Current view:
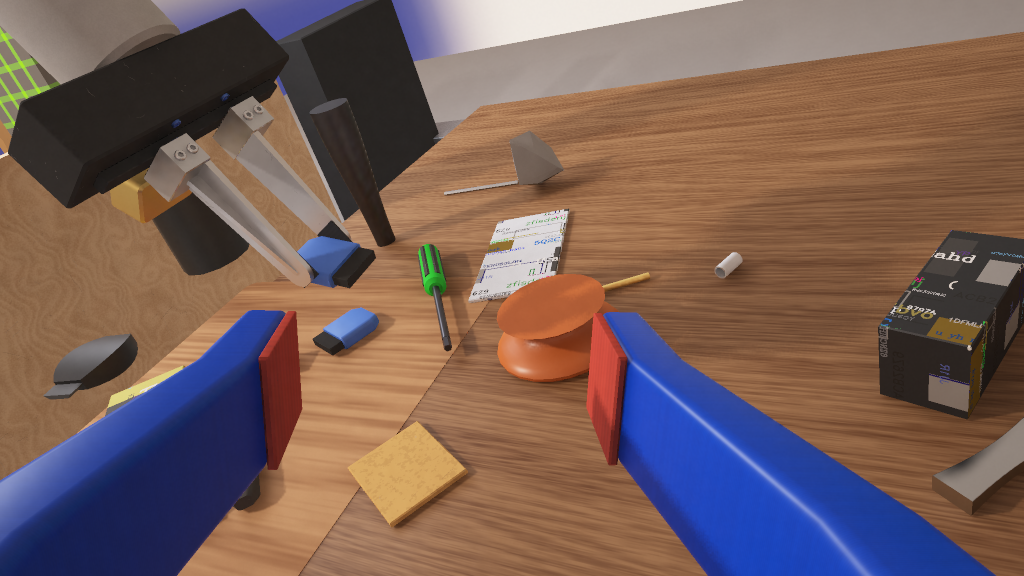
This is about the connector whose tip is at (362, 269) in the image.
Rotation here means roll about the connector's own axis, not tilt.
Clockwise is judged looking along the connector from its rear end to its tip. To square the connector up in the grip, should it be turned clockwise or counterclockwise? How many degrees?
counterclockwise, 5 deg
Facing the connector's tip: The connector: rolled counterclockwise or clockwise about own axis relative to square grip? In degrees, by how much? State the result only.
counterclockwise, 5 deg
